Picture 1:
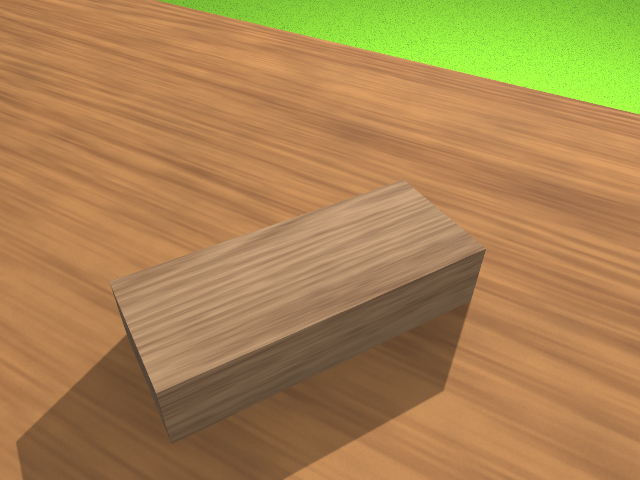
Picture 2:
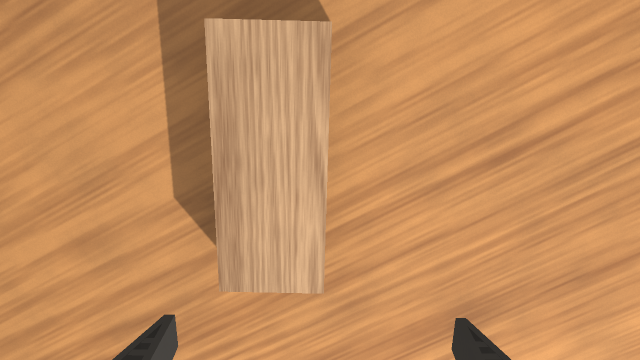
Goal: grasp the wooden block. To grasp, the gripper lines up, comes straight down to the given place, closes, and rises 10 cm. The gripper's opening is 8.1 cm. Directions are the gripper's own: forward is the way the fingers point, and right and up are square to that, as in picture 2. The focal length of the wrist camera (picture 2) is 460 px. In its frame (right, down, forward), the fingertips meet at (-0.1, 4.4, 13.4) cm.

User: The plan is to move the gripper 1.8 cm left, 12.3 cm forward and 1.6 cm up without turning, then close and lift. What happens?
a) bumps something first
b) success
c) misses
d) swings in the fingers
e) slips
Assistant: b

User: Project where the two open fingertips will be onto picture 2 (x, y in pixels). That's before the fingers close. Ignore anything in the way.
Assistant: (207, 157) and (359, 160)

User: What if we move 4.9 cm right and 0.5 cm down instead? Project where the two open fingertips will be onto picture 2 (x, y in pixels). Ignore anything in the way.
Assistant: (345, 345) and (617, 348)

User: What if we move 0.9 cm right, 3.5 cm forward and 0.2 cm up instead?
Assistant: (229, 263) and (452, 266)
